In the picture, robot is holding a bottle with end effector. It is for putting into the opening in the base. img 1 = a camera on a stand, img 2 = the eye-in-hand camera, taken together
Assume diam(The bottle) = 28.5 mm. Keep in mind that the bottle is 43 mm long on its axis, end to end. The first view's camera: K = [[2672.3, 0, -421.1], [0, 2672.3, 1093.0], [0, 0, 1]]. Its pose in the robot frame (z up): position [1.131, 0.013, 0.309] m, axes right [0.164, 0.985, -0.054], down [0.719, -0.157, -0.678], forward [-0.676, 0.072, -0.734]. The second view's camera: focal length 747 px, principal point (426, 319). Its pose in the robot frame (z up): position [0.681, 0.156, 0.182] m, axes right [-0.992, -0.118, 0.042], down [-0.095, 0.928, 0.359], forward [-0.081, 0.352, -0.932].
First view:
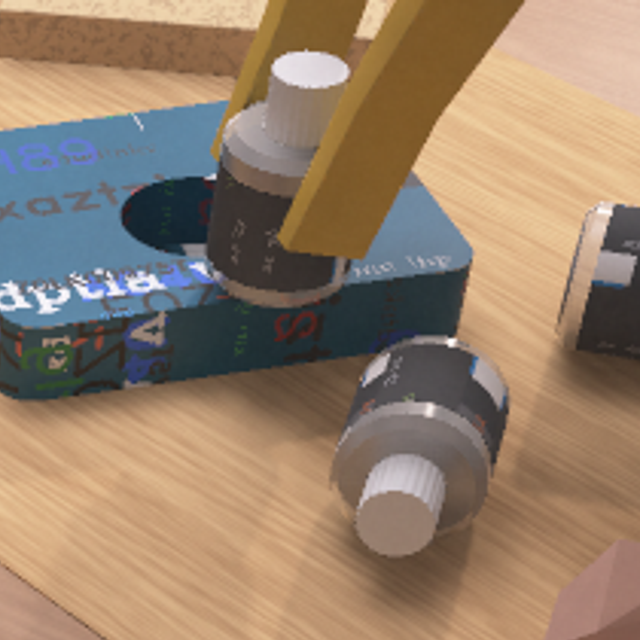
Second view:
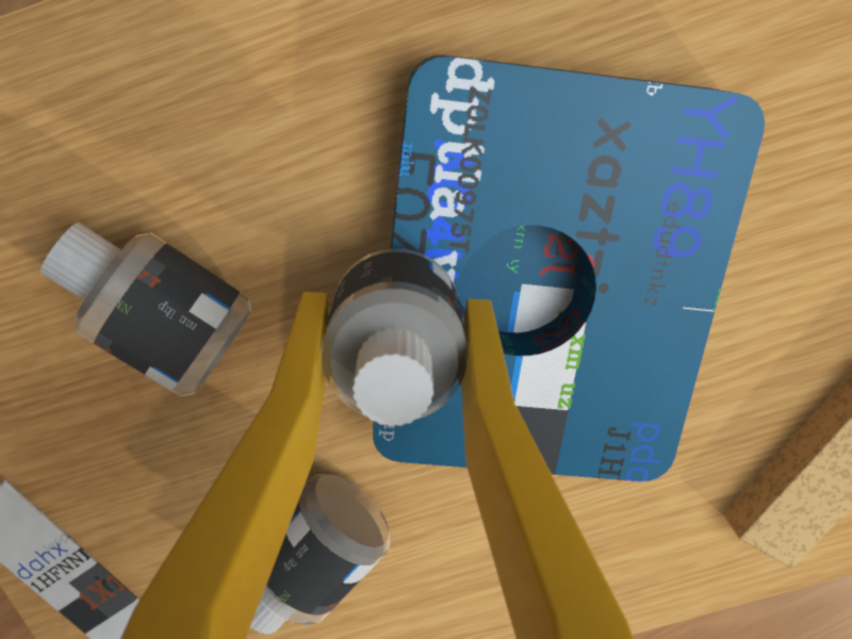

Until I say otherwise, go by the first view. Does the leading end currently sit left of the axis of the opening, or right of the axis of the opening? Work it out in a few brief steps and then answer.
Leading end at (275, 273), opening at (199, 216)
Gap along the axis ≈ 3.2 mm
Pushed straight in, it lands at (272, 288)
Its miss has a component of 82.5 px right
Scale that way ≈ 4.99 px/mm
Offset = 82.5 / 4.99 = 16.5 mm
Final answer: Right
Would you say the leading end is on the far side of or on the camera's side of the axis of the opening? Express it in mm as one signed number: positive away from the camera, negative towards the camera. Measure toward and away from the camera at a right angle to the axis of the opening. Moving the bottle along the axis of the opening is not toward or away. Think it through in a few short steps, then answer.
The first view: leading end at (275, 273), opening at (199, 216)
The second view: leading end at (396, 305), opening at (527, 292)
Let g be the gap along the axis, d the offset away from the first view's camera, and s the offset to the right in the first view
s ≈ 16.5 mm
In the first view it looks -10.0 mm out along the axis: 0.87 g + 0.49 d - 0.01 s = -10.0
In the second view it looks -11.1 mm out along the axis: 0.37 g + 0.79 d + 0.49 s = -11.1
Solving: g = 3.2 mm, d = -25.8 mm
Final answer: -25.8
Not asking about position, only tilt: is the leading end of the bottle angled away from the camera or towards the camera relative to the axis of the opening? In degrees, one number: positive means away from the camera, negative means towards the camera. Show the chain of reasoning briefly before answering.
Leading end at (275, 273)
30 mm back along its center line: (299, 133)
If it were straight, that would be at (296, 132)
The difference has a component of 0.9 px towards the camera
At about 2.57 px/mm, that's 0.9 / 2.57 = 0.4 mm
Its back end leans asin(0.4 / 30) = 1° that way, so its leading end points away from the camera
Final answer: 1
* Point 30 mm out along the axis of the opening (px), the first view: (217, 79)
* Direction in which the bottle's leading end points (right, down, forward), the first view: [0.04, 0.67, 0.75]
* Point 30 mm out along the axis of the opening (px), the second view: (552, 342)
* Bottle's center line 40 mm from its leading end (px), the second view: (393, 383)
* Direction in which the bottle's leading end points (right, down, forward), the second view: [-0.02, -0.37, 0.93]
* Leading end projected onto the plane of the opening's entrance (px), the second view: (396, 300)
